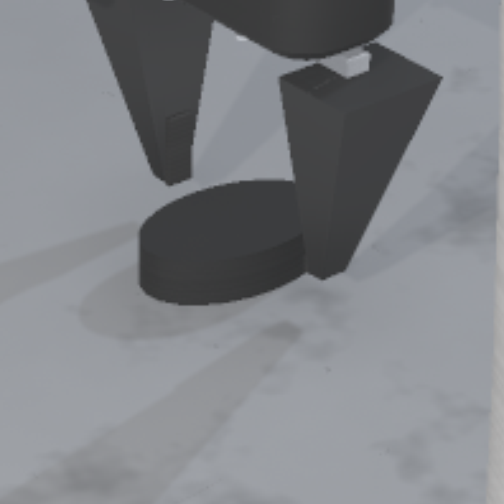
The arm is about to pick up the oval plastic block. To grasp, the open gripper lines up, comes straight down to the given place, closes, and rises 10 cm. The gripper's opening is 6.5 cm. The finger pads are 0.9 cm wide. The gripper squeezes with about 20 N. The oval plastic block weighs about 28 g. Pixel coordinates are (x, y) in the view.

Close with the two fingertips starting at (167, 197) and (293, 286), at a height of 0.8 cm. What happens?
It's held firmly, and lifts cleanly.
